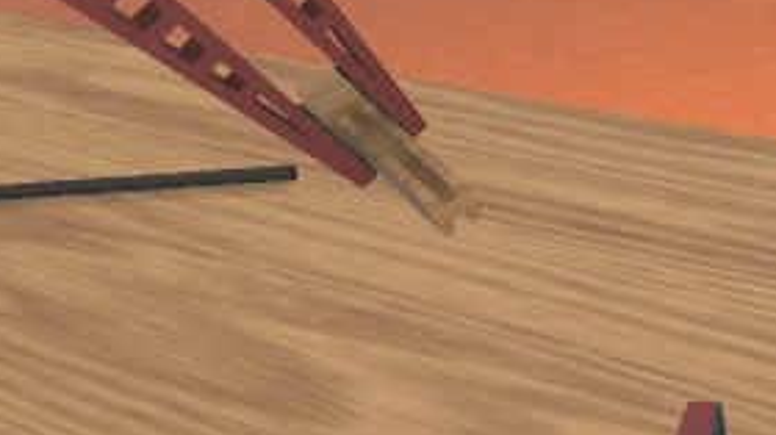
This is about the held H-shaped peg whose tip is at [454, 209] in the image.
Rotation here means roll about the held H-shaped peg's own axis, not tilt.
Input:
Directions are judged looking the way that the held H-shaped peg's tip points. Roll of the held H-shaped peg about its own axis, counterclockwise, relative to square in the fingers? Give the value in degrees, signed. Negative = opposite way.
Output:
15.6
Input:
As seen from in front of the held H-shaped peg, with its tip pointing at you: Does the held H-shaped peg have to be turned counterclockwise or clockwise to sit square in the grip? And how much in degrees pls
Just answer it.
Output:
Counterclockwise, 15.6 degrees
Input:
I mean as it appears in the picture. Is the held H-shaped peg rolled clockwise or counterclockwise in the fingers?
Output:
Clockwise
